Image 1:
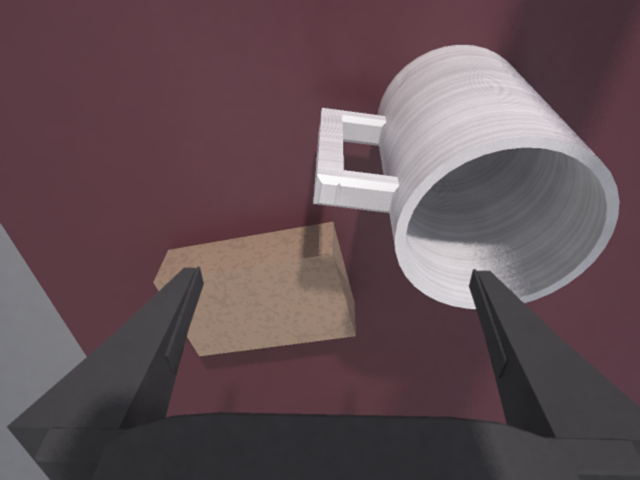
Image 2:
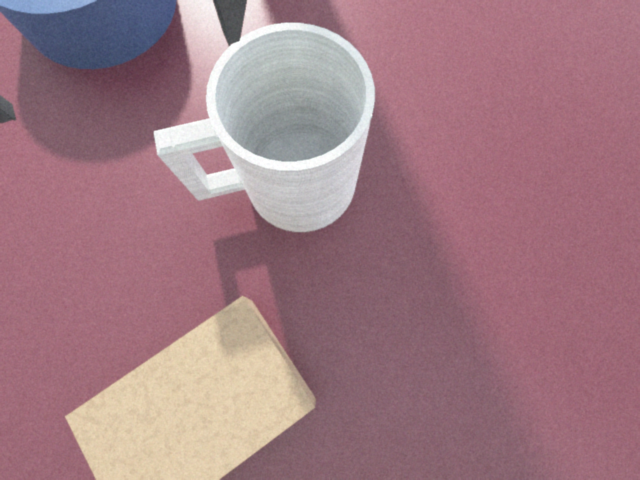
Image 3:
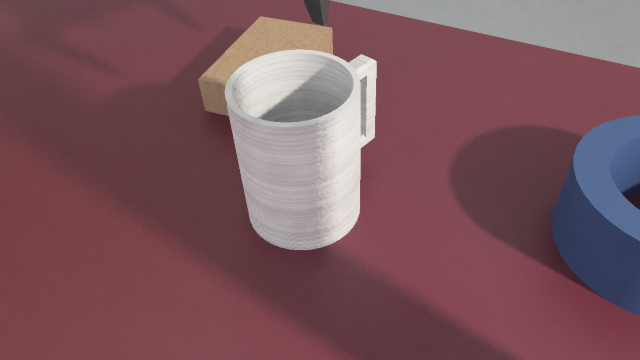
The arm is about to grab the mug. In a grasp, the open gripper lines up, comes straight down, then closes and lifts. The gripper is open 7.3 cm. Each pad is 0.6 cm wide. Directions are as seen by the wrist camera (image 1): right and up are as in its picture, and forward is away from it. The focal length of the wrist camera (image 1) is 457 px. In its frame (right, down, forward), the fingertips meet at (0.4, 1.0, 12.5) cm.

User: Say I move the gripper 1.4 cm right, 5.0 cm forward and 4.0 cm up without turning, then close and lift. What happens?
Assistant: It's held firmly, and lifts cleanly.
